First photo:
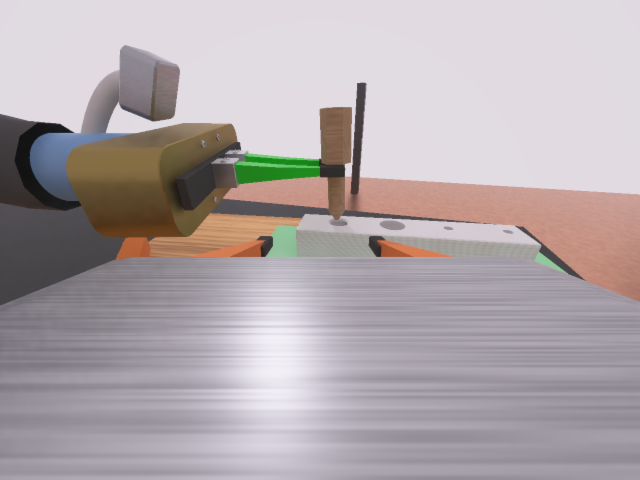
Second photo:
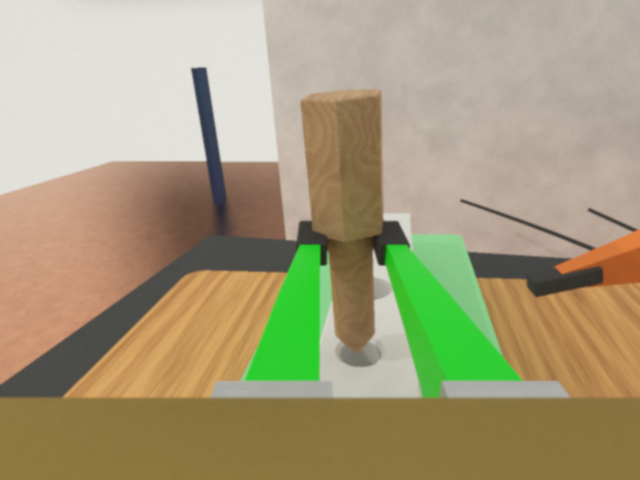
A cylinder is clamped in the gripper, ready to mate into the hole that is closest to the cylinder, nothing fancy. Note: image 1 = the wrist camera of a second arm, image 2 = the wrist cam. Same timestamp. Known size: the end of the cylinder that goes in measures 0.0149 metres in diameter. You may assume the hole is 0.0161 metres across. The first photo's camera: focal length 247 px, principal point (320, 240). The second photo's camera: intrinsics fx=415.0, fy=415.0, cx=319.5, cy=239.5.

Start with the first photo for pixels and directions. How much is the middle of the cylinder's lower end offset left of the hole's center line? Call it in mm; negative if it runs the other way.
2
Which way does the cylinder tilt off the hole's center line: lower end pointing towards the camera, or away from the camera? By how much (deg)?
towards, 1°
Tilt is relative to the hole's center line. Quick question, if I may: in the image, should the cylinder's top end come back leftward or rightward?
It should come back 3° rightward.
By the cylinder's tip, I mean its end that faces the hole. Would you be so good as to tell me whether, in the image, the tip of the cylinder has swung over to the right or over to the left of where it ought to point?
It has swung 3° over to the right.
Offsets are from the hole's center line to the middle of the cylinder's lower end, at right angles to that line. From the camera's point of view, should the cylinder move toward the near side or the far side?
Toward the near side.
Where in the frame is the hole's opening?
(338, 222)
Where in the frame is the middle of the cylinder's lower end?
(336, 219)
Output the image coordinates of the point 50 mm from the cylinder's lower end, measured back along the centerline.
(336, 163)
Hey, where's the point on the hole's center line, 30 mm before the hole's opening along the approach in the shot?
(340, 190)
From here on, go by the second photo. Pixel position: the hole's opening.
(360, 350)
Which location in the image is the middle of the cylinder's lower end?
(355, 349)
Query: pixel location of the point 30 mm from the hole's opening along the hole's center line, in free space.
(358, 281)
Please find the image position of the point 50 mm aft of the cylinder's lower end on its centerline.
(349, 228)
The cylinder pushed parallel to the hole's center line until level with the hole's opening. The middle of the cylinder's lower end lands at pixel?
(356, 353)
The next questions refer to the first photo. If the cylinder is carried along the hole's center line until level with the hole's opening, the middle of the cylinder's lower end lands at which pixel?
(336, 221)
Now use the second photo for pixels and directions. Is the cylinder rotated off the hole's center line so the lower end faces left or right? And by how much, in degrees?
right, 1°
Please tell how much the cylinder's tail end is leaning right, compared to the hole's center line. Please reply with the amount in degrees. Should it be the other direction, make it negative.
-1
